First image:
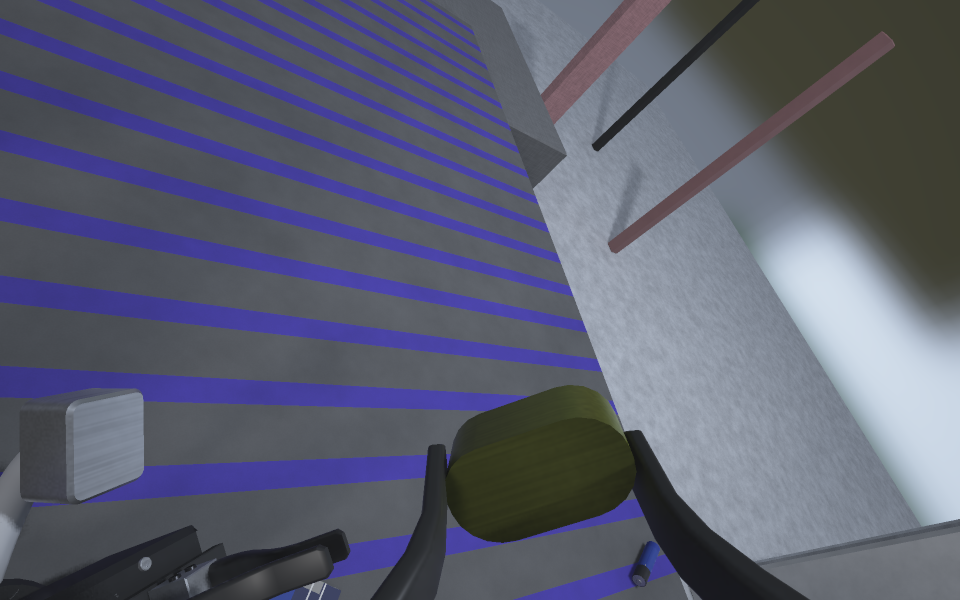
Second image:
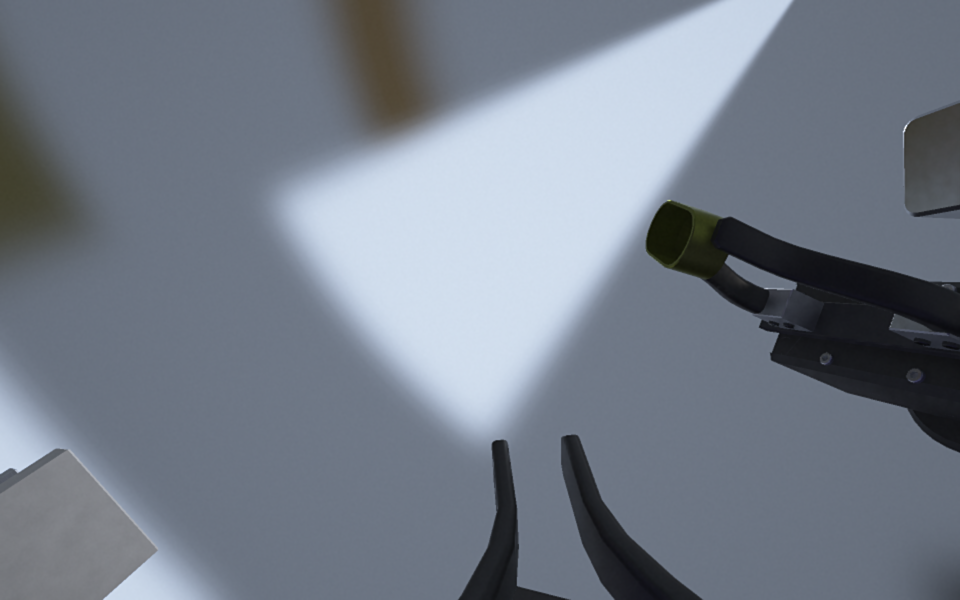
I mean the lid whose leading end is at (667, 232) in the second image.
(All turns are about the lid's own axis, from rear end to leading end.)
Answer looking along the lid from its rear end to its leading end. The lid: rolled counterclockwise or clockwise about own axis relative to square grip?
Counterclockwise
